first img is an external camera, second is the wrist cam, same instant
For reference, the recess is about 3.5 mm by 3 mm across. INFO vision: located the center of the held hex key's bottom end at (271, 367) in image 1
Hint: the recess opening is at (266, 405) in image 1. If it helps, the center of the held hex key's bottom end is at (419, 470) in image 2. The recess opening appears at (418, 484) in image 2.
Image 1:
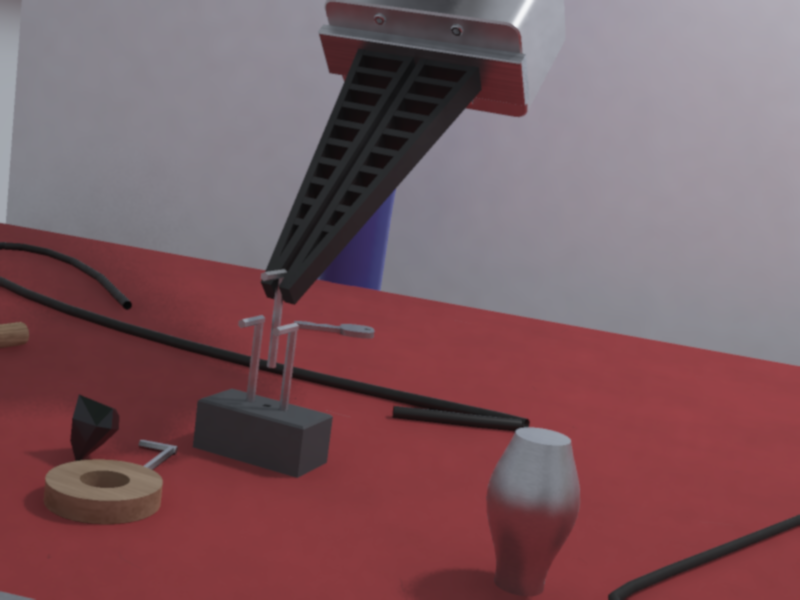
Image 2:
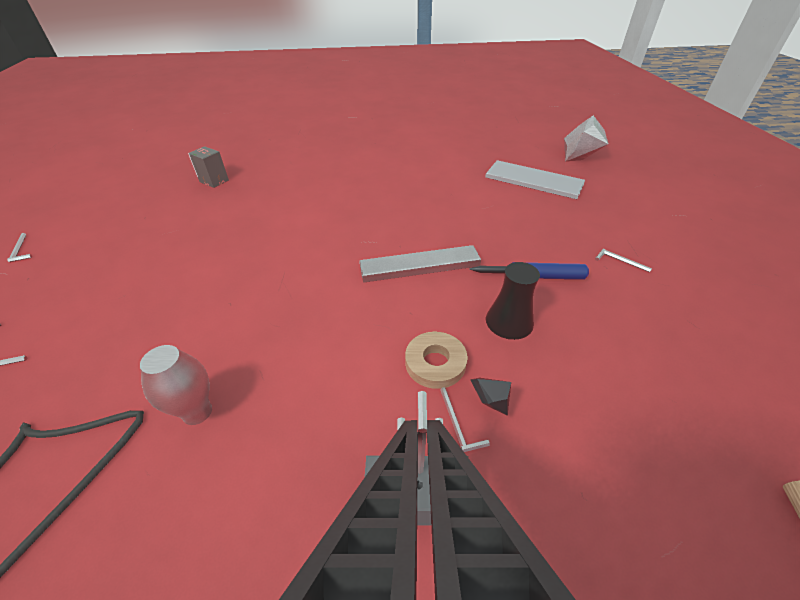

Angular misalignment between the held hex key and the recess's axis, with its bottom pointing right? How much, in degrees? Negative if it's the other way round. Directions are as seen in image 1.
+0.3

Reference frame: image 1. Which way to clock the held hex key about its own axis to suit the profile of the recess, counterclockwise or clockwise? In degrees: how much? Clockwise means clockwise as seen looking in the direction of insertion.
Unclear from this view: probably between 19.0° clockwise and 10.0° counterclockwise. A closer look or another angle would help.
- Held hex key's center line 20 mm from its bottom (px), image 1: (277, 311)
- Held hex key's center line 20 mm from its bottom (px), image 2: (421, 445)
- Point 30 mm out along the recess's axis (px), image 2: (420, 450)
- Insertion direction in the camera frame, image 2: [0.00, 0.71, 0.70]
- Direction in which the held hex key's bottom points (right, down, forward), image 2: [-0.01, 0.71, 0.70]
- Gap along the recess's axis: 14.0 mm
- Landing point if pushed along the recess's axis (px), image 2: (418, 484)
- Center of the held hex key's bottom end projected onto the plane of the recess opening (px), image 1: (266, 405)

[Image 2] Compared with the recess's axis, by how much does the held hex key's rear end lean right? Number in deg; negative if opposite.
+0.5
